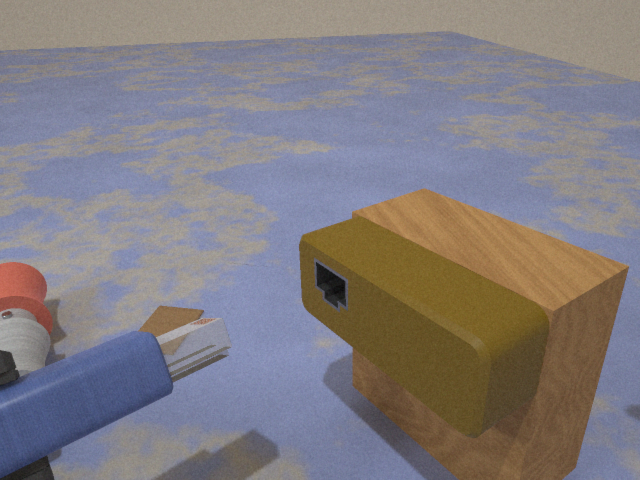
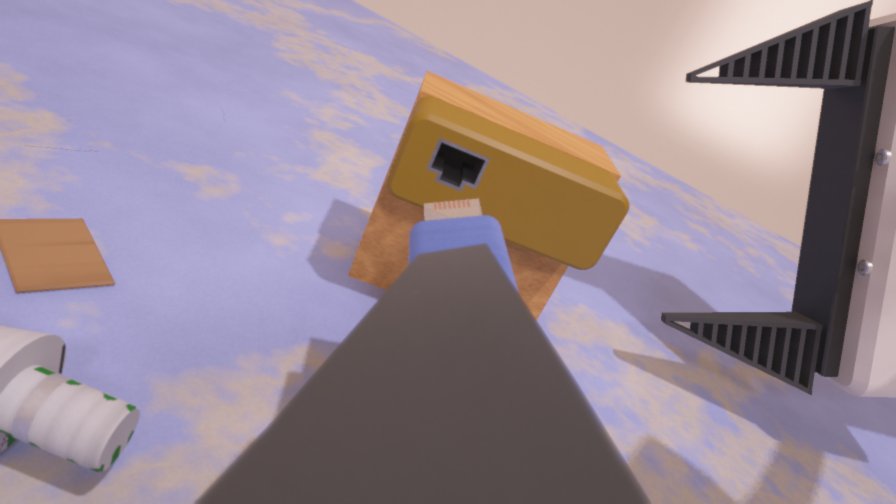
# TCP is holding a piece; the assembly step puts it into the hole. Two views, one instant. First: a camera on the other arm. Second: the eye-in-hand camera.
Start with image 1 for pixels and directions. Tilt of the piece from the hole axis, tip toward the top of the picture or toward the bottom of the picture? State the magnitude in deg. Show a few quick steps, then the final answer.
Tip at [217, 331]
30 mm back along its center line: [79, 393]
If it were straight, that would be at [76, 388]
The difference has a component of 5.4 px toward the bottom of the picture
At about 5.23 px/mm, that's 5.4 / 5.23 = 1.0 mm
Its rear end leans asin(1.0 / 30) = 2° that way, so its tip points toward the top of the picture
So: Up, 2°
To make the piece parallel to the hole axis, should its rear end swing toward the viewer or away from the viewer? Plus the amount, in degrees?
Away, 4°
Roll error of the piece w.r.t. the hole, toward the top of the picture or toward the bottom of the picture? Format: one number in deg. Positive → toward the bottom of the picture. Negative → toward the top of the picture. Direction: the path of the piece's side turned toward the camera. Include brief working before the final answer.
Across its tip, its midline runs from [210, 312] to [223, 349]
Matched to the hole, that would run from [215, 315] to [219, 347]
So it's rolled about 27° toward the top of the picture
So: -27
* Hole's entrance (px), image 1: [330, 283]
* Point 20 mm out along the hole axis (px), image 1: [261, 311]
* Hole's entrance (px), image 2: [458, 163]
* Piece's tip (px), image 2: [452, 214]
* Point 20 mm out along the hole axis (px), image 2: [456, 192]
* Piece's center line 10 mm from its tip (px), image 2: [454, 235]
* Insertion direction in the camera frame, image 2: [0.03, -0.46, 0.89]
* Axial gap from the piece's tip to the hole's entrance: 31.2 mm
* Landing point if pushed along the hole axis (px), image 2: [455, 166]
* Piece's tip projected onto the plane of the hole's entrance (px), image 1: [330, 285]
